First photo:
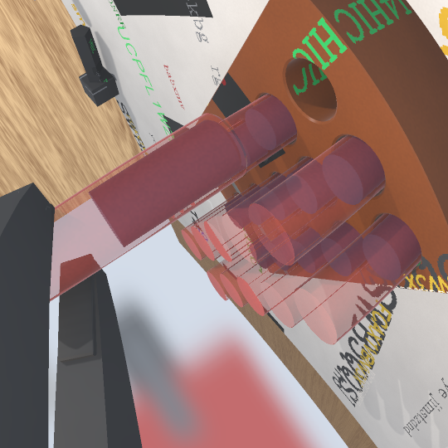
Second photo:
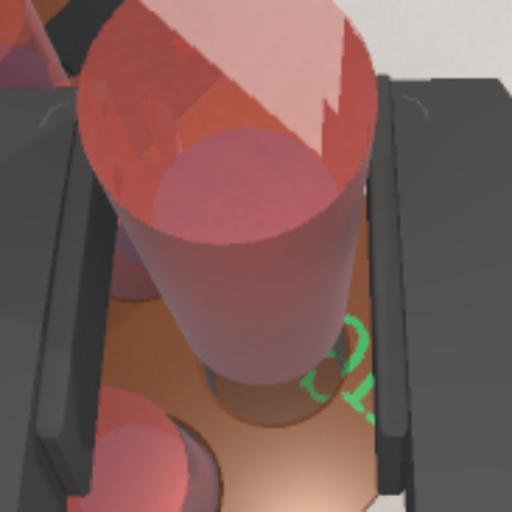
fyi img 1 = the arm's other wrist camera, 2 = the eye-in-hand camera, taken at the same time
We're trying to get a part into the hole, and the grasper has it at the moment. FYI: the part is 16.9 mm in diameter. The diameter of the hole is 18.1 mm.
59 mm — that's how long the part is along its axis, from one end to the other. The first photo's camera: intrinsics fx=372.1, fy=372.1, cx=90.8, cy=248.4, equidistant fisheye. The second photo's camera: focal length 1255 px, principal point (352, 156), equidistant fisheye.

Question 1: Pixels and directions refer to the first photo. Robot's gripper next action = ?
It's lined up and straight, so slide it straight in.
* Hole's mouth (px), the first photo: (308, 91)
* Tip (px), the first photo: (225, 143)
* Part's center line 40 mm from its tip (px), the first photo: (79, 236)
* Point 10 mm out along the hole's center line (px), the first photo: (283, 106)
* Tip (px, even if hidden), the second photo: (261, 303)
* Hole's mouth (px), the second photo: (272, 350)
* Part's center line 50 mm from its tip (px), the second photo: (234, 146)
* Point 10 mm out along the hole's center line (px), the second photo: (269, 337)
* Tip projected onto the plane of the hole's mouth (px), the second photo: (270, 349)
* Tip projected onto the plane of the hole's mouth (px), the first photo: (308, 91)
